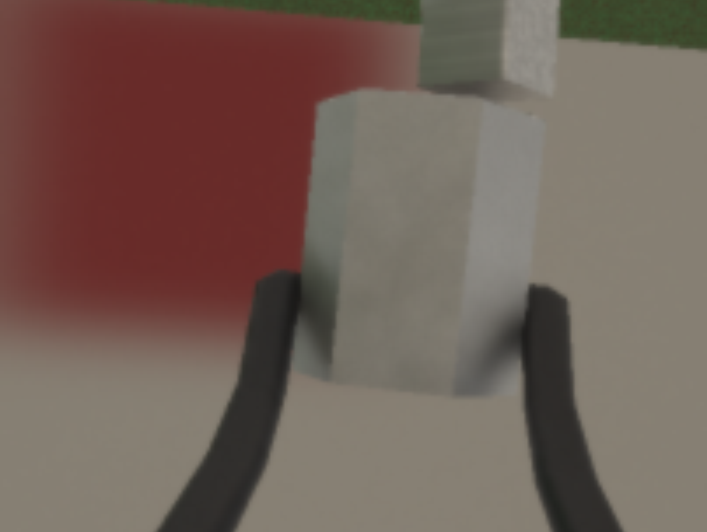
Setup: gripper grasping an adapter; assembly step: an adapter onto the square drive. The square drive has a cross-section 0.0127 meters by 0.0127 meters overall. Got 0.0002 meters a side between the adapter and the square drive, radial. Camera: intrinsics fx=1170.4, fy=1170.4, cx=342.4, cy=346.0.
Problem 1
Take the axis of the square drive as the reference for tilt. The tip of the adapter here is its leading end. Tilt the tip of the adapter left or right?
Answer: Left
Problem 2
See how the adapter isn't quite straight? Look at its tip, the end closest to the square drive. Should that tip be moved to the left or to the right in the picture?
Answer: Left
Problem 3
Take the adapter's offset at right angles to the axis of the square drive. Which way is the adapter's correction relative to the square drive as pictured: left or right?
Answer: Right
